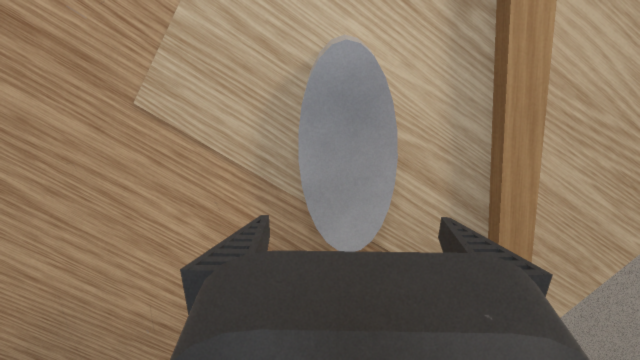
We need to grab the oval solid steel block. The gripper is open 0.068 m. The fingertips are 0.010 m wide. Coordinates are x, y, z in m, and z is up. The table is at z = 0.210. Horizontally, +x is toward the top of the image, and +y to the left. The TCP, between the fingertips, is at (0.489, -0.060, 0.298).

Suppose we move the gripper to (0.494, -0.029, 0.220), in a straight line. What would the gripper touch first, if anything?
The oval solid steel block
